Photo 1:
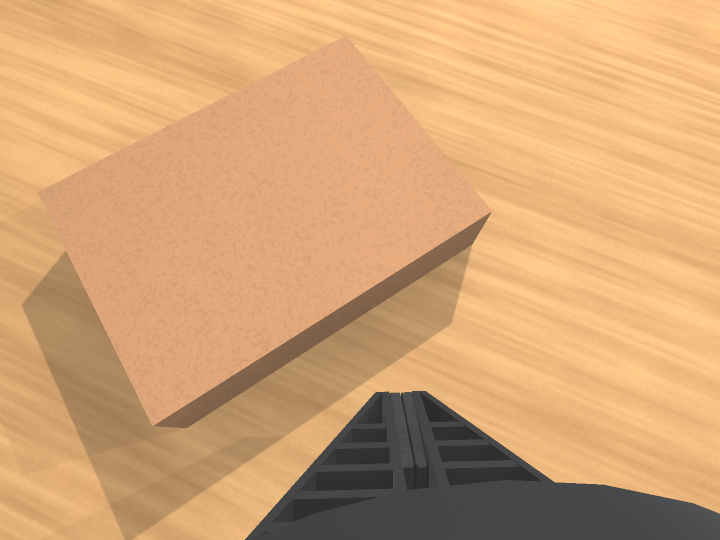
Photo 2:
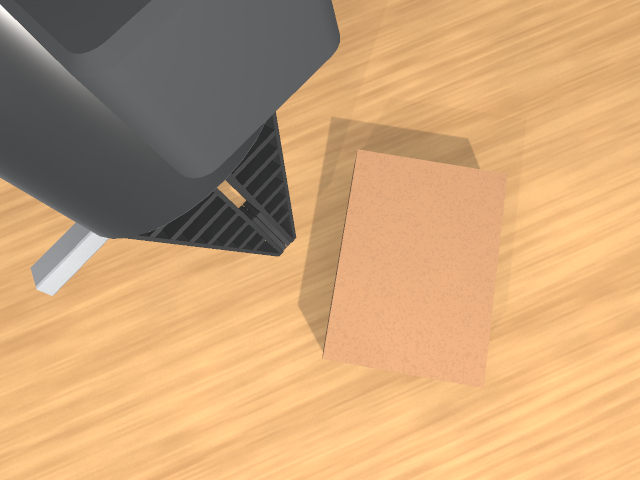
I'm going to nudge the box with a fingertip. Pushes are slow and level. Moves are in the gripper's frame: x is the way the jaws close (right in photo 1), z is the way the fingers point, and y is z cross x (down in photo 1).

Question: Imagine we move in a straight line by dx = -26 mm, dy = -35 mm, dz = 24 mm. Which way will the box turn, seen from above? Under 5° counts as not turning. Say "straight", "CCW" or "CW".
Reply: straight
